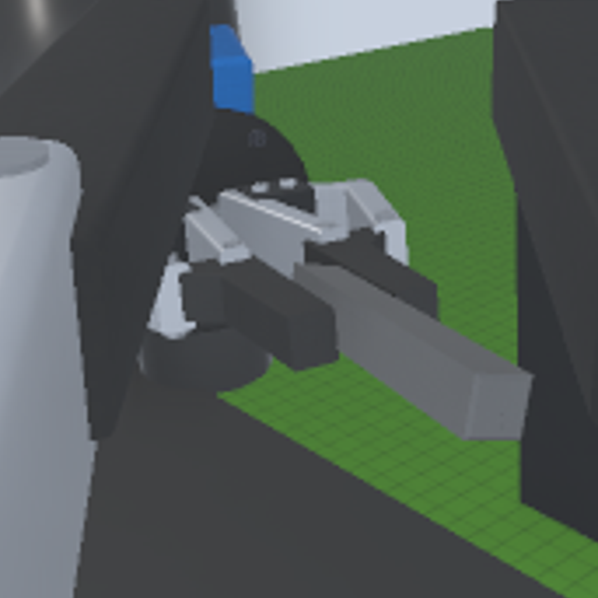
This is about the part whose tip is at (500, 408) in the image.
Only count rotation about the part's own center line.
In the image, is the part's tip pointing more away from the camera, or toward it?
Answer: Toward

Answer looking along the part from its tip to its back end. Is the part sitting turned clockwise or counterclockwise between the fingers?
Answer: Clockwise
